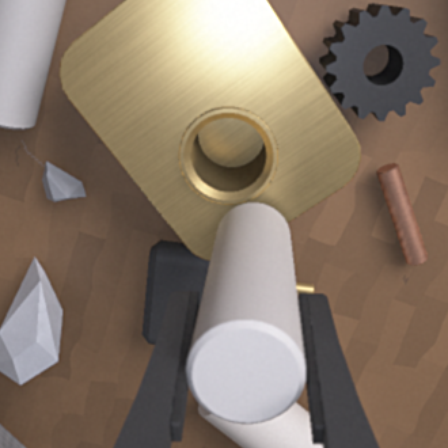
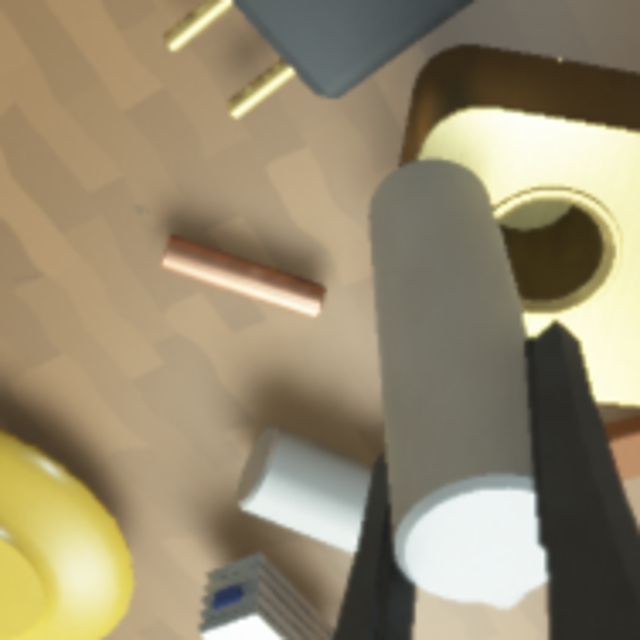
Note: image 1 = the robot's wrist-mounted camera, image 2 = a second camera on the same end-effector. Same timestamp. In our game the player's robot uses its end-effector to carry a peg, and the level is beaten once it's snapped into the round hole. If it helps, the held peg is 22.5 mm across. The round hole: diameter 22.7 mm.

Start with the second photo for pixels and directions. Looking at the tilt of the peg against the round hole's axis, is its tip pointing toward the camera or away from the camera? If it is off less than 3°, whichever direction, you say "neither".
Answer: neither

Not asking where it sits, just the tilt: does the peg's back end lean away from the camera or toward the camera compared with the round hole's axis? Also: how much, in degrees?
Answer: away, 2°

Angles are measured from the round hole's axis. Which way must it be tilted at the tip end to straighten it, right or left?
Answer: right

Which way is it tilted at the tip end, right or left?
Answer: left

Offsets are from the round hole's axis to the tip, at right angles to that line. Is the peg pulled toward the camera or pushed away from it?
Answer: pulled
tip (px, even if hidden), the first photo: (253, 237)
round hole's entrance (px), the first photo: (228, 157)
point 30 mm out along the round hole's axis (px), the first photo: (224, 187)
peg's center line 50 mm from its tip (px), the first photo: (249, 307)
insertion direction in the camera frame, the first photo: [0.03, -0.38, 0.92]
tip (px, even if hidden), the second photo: (430, 211)
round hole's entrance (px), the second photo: (547, 257)
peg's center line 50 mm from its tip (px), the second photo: (461, 387)
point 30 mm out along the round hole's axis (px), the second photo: (571, 351)
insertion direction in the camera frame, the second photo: [-0.05, -0.56, 0.83]
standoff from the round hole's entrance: 3 mm
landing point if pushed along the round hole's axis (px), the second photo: (429, 204)
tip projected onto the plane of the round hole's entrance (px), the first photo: (253, 233)
